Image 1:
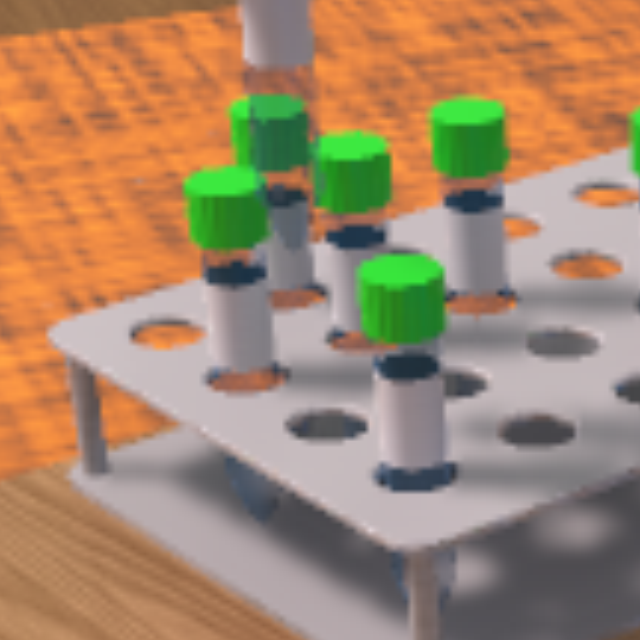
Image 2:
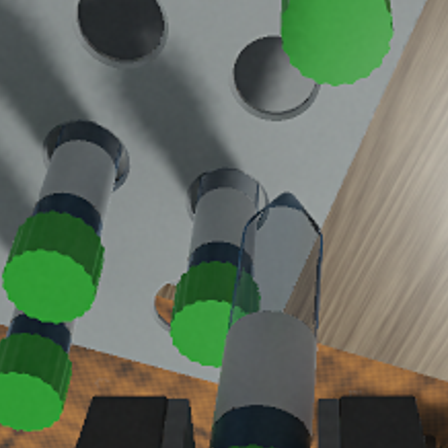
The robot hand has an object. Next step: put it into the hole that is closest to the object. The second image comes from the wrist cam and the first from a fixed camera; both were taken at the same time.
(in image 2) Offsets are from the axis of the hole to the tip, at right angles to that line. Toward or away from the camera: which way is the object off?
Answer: Away from the camera
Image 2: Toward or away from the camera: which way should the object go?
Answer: Toward the camera
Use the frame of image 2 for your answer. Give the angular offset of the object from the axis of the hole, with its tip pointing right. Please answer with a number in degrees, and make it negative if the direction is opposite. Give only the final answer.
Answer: 2
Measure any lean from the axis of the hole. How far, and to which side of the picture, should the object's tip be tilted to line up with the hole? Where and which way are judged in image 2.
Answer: 2° to the left
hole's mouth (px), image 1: [329, 422]
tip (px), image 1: [292, 247]
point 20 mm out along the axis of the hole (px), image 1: [318, 313]
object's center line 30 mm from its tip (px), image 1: [280, 67]
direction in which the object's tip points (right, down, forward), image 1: [-0.03, 0.84, 0.55]
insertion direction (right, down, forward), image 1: [0.00, 0.82, 0.58]
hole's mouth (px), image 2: [274, 78]
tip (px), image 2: [287, 200]
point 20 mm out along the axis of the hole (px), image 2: [271, 143]
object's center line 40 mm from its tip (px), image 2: [265, 395]
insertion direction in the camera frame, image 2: [0.00, -0.72, 0.69]
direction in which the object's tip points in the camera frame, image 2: [0.04, -0.72, 0.69]
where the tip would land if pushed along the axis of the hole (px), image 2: [290, 90]
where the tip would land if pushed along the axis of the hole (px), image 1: [310, 426]
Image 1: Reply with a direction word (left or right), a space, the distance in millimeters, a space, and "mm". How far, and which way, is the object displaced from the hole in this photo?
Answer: left 3.2 mm
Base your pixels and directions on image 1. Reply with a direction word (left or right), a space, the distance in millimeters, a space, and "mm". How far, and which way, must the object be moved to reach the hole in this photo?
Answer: right 3.2 mm
